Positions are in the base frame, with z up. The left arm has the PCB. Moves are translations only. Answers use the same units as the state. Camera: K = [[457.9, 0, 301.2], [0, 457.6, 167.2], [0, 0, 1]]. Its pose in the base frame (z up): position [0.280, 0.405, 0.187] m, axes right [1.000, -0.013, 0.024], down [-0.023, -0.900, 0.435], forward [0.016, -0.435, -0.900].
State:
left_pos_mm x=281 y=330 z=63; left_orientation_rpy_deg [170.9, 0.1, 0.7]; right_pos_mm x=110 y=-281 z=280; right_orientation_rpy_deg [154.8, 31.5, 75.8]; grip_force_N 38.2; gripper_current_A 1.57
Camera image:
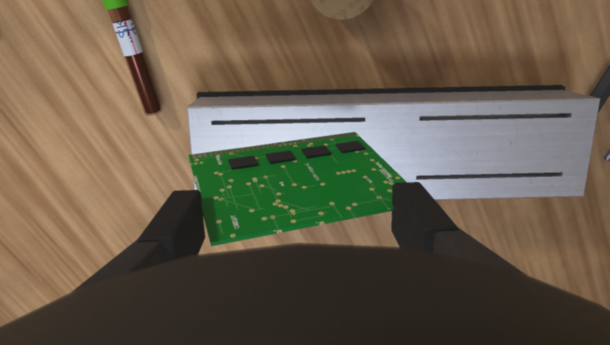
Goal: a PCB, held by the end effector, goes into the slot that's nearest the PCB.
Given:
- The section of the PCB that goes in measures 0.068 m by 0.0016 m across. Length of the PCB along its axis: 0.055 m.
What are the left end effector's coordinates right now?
x=281 y=330 z=63
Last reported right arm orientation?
[154.8, 31.5, 75.8]
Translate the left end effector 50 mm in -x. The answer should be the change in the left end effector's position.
x=-50 y=0 z=0
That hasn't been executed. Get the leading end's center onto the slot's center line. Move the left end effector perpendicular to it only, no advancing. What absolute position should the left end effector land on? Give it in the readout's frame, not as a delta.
x=286 y=334 z=62
